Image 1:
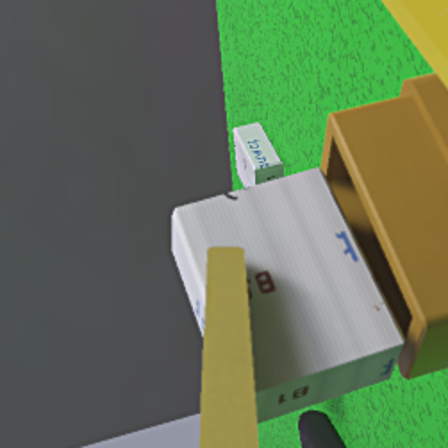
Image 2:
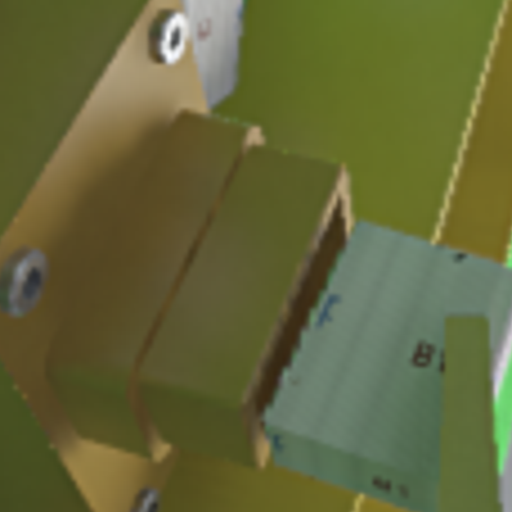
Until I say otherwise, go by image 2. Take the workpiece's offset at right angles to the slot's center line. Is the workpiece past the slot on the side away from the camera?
No
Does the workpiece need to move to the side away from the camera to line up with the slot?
Yes
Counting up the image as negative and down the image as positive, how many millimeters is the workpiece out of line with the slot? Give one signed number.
+2.1 mm
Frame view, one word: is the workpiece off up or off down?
down
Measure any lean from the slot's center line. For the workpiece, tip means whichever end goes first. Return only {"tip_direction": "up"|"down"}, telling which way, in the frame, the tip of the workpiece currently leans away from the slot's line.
{"tip_direction": "up"}
